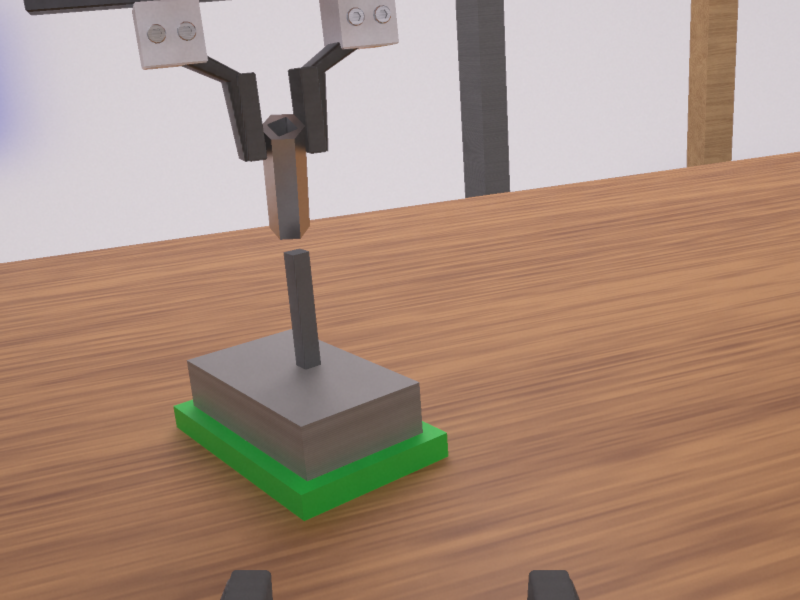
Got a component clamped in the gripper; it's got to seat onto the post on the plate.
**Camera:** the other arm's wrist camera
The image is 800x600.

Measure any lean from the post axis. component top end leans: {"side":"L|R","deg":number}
{"side":"R","deg":2}

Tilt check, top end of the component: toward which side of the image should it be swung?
Left

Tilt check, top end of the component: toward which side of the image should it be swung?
Left

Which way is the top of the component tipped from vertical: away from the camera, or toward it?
toward

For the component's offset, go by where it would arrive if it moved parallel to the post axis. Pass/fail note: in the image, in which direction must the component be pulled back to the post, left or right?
Right

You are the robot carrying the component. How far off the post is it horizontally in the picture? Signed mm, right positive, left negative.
-1.2 mm

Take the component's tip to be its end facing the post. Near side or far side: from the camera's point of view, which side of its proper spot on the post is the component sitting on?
Far side

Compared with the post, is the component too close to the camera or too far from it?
Too far

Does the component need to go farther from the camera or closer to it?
Closer to the camera, by 7.4 mm.
